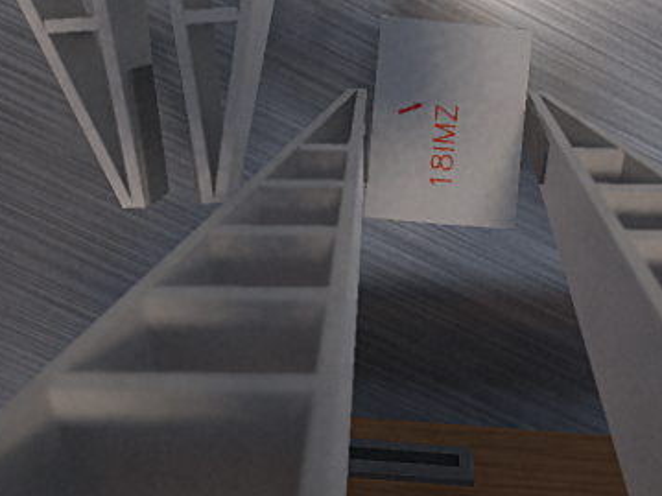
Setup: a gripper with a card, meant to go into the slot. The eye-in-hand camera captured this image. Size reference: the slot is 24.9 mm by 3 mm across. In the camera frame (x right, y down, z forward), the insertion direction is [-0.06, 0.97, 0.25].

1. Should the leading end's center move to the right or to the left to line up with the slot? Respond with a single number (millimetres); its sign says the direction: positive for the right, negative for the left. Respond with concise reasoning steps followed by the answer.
Leading end at (438, 222), slot at (388, 455)
Gap along the axis ≈ 44.5 mm
Pushed straight in, it lands at (421, 457)
Its miss has a component of 32.9 px to the right
Scale that way ≈ 5.68 px/mm
Offset = 32.9 / 5.68 = 5.8 mm
Final answer: -5.8

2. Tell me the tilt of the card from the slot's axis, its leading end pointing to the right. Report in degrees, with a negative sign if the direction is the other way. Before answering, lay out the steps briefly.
Leading end at (438, 222)
30 mm back along its center line: (455, 35)
If it were straight, that would be at (452, 35)
The difference has a component of 4.0 px to the right
At about 6.5 px/mm, that's 4.0 / 6.5 = 0.6 mm
Its tail end leans asin(0.6 / 30) = 1° that way, so its leading end points to the left
Final answer: -1

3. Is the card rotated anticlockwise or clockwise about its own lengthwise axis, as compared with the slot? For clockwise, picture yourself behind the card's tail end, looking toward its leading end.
Anticlockwise

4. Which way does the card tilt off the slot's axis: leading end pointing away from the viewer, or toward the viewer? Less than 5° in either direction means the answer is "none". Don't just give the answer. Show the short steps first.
If it were straight, the card would be seen about 67° from end-on
It's seen about 81° from end-on
Its tail end leans 81 - 67 = 14° away from the viewer, so its leading end points toward the viewer
Final answer: Toward
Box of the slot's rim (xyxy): [316, 444, 459, 466]
